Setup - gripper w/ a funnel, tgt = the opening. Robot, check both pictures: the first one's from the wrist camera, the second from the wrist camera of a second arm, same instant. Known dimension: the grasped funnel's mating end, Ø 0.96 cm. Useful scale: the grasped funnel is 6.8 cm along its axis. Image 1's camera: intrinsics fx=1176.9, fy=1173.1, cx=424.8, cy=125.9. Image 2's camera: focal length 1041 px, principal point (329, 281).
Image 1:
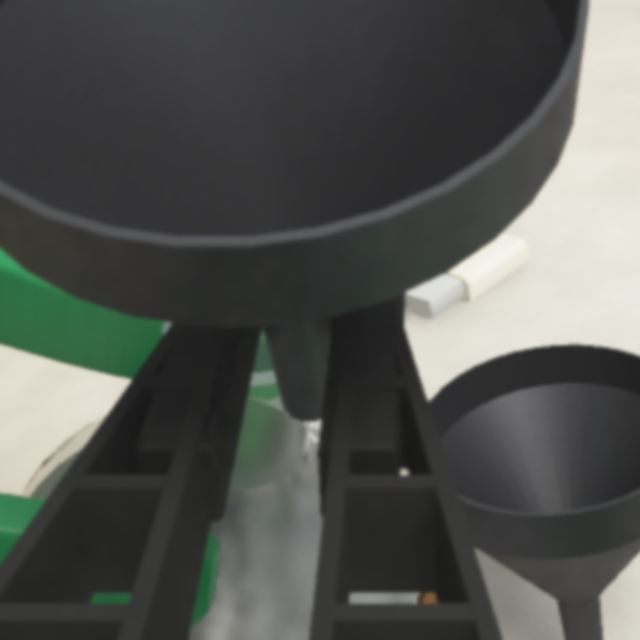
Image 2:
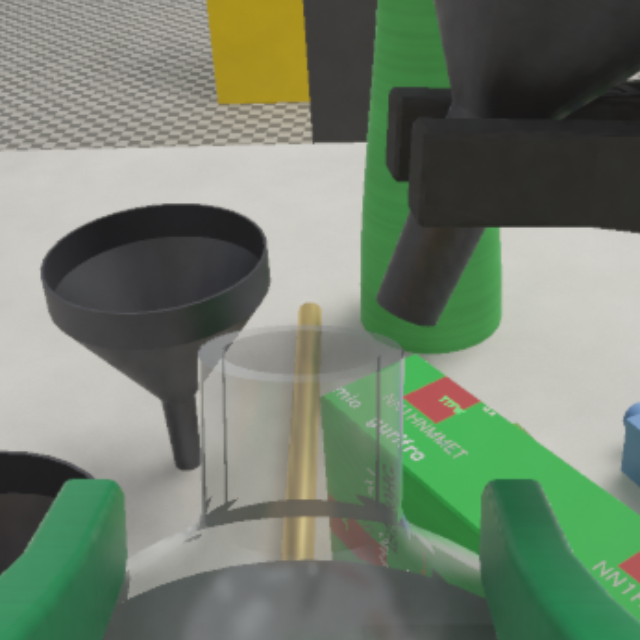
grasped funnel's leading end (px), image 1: (311, 395)
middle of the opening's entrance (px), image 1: (243, 335)
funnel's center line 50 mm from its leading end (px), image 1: (274, 127)
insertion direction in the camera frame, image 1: [-0.16, 0.89, 0.43]
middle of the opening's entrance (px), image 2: (301, 350)
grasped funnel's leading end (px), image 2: (406, 310)
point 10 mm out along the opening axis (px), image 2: (300, 257)
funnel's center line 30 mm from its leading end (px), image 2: (516, 66)
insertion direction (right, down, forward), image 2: [0.00, 0.98, 0.21]
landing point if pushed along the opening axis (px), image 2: (406, 323)
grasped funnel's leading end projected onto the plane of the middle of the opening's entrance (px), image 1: (309, 405)
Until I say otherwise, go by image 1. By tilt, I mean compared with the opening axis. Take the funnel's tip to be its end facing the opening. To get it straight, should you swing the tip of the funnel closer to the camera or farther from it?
closer
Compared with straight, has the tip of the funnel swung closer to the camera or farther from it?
farther
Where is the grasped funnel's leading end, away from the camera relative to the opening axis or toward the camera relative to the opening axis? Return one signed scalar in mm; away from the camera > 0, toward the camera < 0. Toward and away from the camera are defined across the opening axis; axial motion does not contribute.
-13
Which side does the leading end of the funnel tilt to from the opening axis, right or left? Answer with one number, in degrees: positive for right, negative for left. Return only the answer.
9
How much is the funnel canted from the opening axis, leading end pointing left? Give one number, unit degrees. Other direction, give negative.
-9
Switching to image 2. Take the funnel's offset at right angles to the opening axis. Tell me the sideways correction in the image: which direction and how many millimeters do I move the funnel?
Left, 12 mm
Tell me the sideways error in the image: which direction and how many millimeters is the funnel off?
Right, 12 mm
